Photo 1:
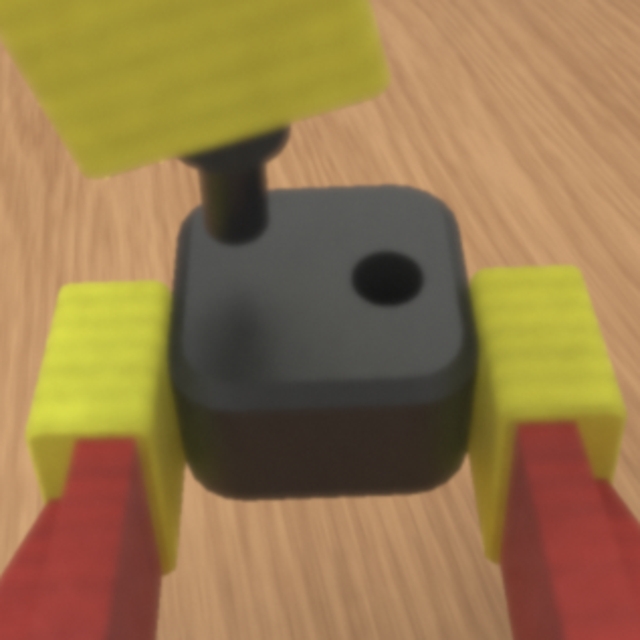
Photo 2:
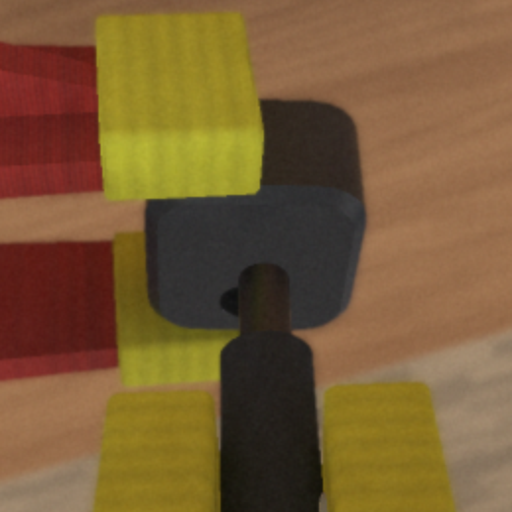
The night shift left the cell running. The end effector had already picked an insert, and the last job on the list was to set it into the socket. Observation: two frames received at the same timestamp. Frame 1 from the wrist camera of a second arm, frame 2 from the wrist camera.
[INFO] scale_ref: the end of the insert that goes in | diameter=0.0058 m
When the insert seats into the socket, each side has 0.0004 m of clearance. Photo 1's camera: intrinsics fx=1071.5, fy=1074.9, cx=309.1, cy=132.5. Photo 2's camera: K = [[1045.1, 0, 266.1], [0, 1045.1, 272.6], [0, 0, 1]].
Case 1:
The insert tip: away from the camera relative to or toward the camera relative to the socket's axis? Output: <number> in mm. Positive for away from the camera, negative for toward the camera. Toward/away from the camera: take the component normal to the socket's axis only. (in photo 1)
1.4

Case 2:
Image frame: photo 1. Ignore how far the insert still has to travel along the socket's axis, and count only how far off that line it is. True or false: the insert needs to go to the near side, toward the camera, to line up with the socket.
True

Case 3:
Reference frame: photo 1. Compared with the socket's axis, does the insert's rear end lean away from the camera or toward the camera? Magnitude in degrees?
away, 1 deg

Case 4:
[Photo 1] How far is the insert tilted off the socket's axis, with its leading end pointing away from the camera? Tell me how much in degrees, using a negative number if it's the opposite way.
-1

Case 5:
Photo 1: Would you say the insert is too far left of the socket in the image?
Yes

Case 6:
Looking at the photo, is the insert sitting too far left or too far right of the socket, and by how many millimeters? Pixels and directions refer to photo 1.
Too far left, 13.3 mm

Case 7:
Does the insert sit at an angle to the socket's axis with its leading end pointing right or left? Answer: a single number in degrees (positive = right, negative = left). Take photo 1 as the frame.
-1
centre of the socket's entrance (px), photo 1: (387, 277)
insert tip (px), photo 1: (236, 223)
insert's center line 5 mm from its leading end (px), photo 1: (233, 182)
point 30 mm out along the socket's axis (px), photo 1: (394, 6)
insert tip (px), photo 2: (263, 277)
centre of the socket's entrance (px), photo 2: (245, 302)
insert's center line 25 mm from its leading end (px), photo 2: (271, 479)
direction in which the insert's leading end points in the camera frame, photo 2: [-0.03, -0.79, 0.61]
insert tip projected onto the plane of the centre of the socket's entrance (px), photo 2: (262, 234)
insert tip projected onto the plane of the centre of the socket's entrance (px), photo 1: (242, 272)
